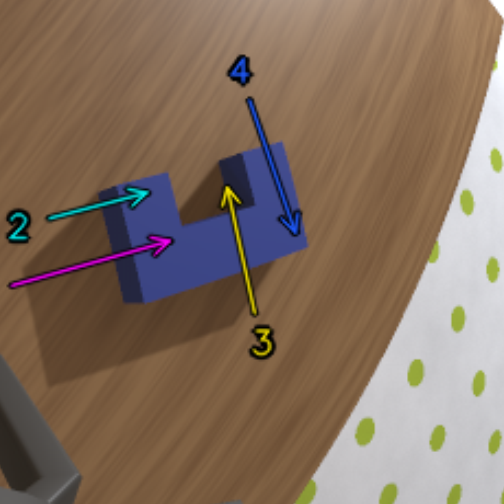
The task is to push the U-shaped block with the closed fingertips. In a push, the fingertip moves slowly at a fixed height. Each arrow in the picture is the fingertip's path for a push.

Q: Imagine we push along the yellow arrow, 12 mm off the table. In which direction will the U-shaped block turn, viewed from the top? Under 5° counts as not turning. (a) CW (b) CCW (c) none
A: b
